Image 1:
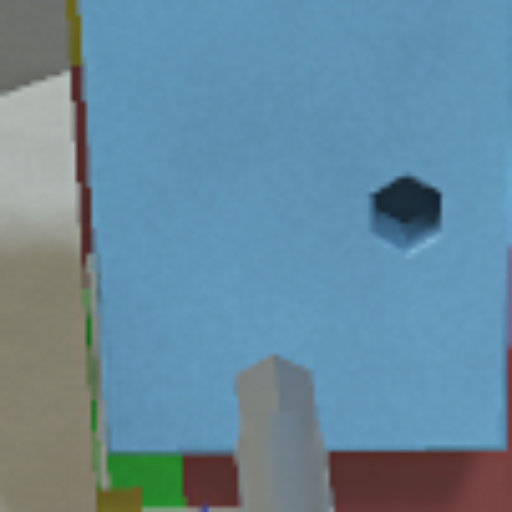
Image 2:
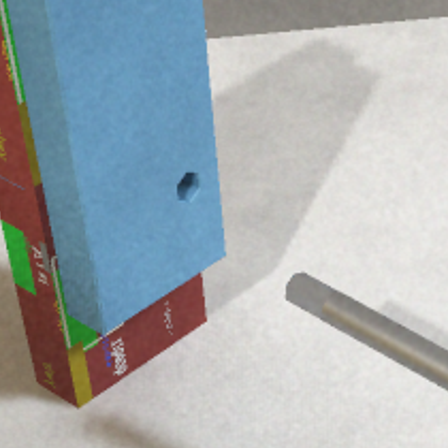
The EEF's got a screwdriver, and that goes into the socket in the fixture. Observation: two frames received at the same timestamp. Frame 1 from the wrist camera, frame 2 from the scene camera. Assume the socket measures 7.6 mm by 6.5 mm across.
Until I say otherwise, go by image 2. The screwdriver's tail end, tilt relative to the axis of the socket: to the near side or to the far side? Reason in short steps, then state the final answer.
Tip at (293, 285)
30 mm back along its center line: (411, 350)
If it were straight, that would be at (406, 343)
The difference has a component of 7.8 px to the far side
At about 2.39 px/mm, that's 7.8 / 2.39 = 3.3 mm
Its tail end leans asin(3.3 / 30) = 6° that way, so its tip points to the near side
Answer: Far side

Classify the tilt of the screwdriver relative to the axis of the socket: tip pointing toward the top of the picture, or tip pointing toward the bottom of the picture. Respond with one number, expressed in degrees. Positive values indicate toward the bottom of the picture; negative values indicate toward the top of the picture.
-2

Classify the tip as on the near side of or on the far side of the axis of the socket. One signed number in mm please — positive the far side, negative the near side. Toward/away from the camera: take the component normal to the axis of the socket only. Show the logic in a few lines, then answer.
Image 2: tip at (293, 285), socket at (188, 187)
Image 1: tip at (274, 390), socket at (406, 215)
Let g be the gap along the axis, d the offset away from image 2's camera, and s the offset downward in image 2
s ≈ 8.6 mm
In image 2 it looks 27.4 mm out along the axis: 0.78 g + 0.63 d - 0.01 s = 27.4
In image 1 it looks -12.1 mm across the axis (right is positive): 0.64 d - 0.77 s = -12.1
Solving: g = 42.2 mm, d = -8.6 mm
Answer: -8.6
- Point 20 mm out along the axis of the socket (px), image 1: (413, 290)
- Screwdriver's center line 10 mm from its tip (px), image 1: (280, 449)
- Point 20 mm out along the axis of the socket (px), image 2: (254, 219)
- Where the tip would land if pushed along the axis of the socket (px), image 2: (149, 211)
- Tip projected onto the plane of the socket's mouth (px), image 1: (277, 216)

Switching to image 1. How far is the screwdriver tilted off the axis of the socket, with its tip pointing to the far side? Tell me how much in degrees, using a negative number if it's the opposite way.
-6

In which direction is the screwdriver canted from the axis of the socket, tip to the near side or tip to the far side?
Near side
